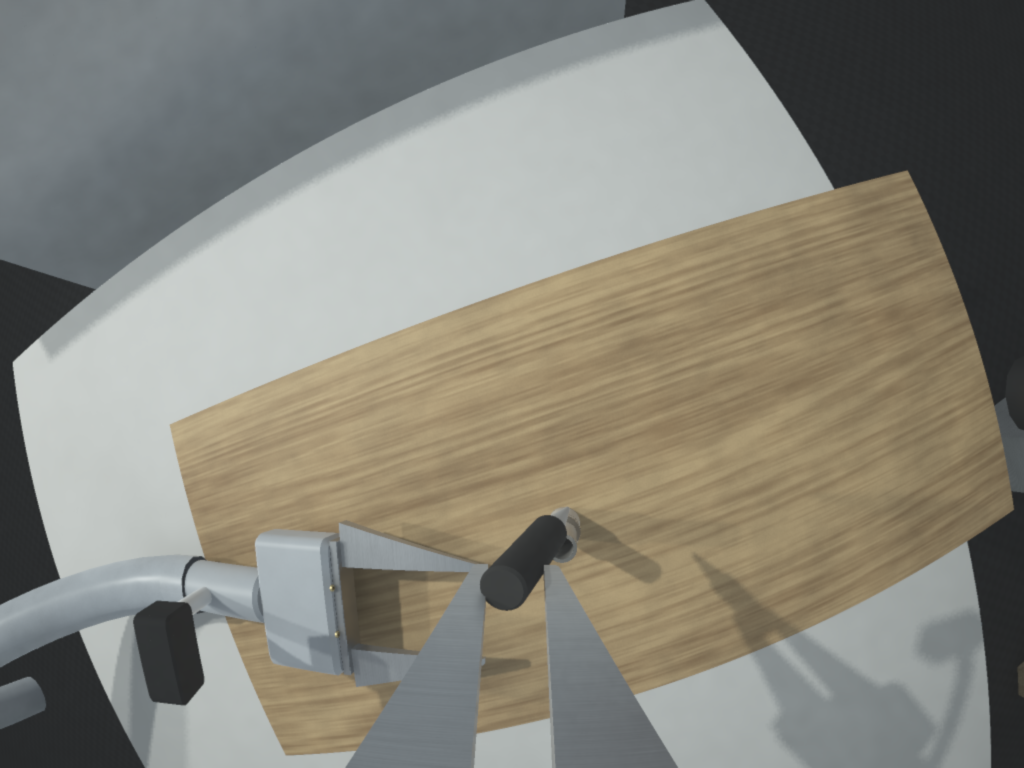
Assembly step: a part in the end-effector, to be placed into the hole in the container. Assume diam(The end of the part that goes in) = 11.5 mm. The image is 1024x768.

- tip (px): (567, 509)
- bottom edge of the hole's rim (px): (561, 559)
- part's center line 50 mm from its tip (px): (541, 541)
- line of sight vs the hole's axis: 12.8°
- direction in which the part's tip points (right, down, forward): [0.29, -0.03, 0.96]
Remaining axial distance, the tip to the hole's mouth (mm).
Hard to tell from nearly end-on: roughly 26 to 57 mm. A side view would help.
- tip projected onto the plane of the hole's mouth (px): (567, 499)
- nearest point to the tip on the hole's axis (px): (560, 564)
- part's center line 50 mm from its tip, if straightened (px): (566, 528)
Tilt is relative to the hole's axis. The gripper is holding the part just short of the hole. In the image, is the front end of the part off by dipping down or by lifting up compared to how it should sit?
up
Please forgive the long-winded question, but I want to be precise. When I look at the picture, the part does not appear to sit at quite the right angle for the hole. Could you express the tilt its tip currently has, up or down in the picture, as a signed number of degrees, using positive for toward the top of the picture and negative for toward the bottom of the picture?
+6.0°
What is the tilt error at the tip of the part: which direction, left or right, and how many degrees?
Right, 10.7°
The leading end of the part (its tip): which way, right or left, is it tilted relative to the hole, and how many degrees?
Right, 10.7°
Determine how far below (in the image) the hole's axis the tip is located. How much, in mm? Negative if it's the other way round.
-27.1
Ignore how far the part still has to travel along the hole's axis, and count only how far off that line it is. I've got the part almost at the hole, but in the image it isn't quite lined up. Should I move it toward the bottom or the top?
bottom
